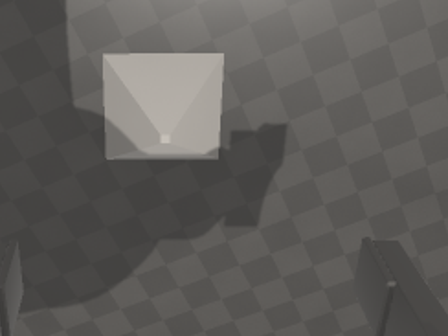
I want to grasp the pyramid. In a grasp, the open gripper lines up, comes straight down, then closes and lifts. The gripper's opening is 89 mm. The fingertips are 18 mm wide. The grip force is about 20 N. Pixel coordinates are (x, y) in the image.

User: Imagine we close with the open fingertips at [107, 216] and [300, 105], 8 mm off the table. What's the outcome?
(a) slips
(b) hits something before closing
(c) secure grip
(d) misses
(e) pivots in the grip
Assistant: a
